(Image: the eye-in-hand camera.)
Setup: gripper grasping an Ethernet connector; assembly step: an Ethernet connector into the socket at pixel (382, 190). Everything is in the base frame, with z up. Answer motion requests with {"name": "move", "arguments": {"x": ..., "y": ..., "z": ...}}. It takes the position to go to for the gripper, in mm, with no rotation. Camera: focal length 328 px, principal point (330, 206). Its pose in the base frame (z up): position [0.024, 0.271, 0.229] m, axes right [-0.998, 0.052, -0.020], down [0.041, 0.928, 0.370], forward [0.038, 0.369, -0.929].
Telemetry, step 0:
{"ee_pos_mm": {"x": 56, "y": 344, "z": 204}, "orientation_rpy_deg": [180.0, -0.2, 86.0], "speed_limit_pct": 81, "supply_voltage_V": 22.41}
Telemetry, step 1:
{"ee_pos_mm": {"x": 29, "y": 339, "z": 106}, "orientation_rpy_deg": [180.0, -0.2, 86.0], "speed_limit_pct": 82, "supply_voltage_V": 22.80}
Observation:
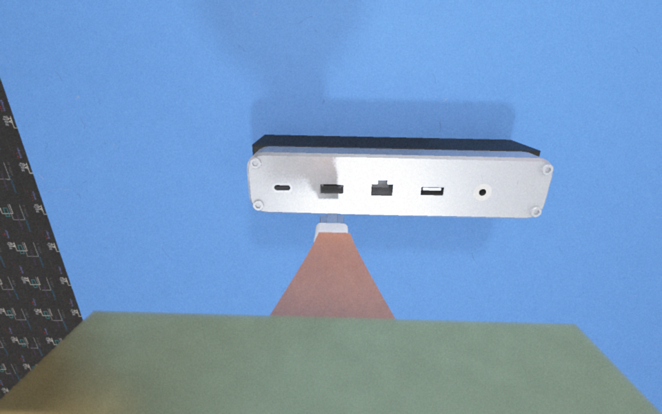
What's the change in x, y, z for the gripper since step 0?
{"x": -27, "y": -5, "z": -98}

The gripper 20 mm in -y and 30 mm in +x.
{"name": "move", "arguments": {"x": 59, "y": 319, "z": 106}}

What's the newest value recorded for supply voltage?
22.80 V
